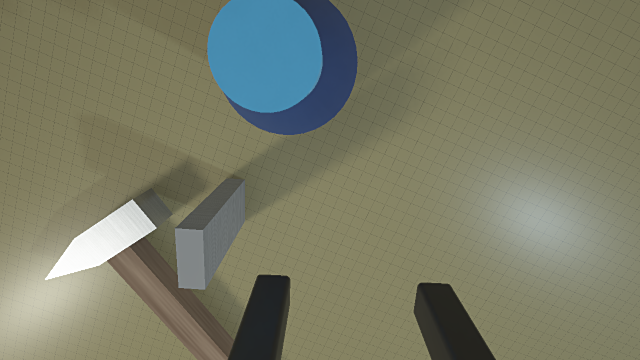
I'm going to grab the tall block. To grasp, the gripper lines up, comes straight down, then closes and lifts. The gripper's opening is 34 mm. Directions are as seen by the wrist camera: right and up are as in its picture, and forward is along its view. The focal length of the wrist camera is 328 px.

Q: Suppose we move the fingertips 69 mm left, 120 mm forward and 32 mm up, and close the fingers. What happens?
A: The fingers miss it, and close on air.

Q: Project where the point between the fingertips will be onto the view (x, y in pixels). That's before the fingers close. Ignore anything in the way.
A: [226, 178]

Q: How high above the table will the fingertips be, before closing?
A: 39 mm

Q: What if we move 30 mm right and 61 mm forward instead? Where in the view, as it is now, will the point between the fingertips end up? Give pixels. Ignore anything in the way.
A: [404, 247]

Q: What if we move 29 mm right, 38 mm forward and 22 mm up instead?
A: [417, 204]

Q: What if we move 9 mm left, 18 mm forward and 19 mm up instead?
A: [318, 218]

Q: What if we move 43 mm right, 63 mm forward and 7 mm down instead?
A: [432, 262]

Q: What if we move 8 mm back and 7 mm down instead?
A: [355, 332]
